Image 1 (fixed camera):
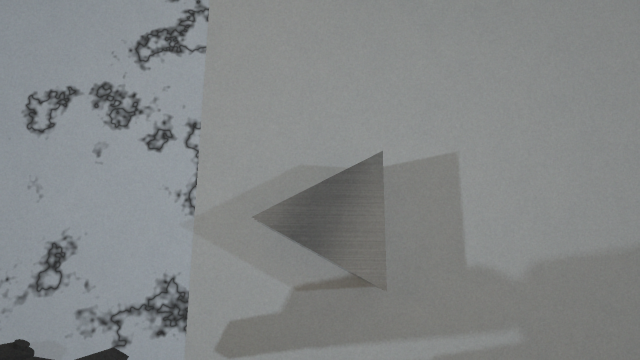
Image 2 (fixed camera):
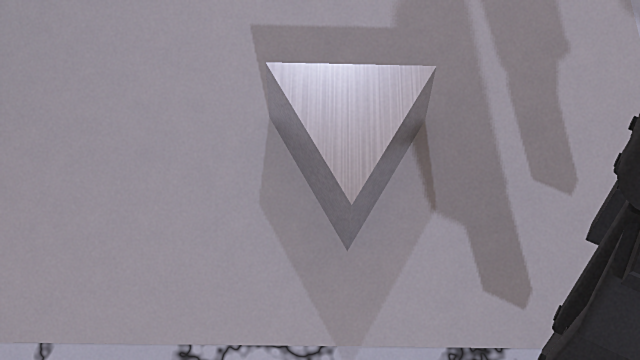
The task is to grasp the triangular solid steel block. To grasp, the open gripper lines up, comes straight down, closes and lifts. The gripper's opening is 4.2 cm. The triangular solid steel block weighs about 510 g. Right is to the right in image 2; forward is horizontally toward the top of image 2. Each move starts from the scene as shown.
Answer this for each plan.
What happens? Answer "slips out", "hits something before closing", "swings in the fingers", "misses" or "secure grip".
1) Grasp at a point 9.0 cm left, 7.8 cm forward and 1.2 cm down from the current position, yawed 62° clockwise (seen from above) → hits something before closing
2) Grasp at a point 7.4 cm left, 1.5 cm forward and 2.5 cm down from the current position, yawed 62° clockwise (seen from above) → misses
